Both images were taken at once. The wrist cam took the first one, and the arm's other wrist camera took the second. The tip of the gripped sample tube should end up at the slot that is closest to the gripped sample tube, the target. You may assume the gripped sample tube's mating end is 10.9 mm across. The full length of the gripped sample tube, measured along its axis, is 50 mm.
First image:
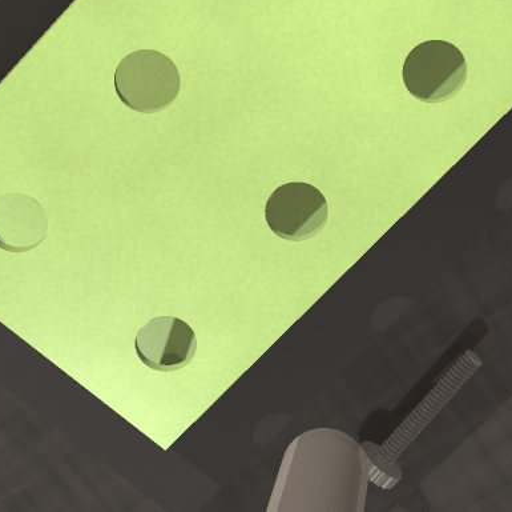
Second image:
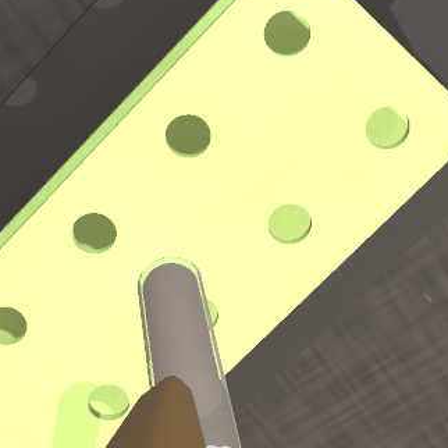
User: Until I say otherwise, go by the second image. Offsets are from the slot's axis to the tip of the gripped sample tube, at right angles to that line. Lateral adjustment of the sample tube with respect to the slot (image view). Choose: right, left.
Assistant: Right
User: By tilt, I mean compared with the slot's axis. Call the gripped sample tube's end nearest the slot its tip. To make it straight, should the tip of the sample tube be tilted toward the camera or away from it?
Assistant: The tip should be tilted 8° away from the camera.
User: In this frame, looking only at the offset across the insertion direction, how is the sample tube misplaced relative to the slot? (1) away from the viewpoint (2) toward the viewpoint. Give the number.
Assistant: 2
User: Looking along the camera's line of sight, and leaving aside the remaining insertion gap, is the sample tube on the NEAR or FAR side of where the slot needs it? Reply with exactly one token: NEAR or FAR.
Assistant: NEAR
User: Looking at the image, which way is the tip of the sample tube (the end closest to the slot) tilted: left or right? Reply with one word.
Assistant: left
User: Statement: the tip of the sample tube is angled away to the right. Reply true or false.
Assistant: false
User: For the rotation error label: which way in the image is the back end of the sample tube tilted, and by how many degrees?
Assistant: Right, 8°
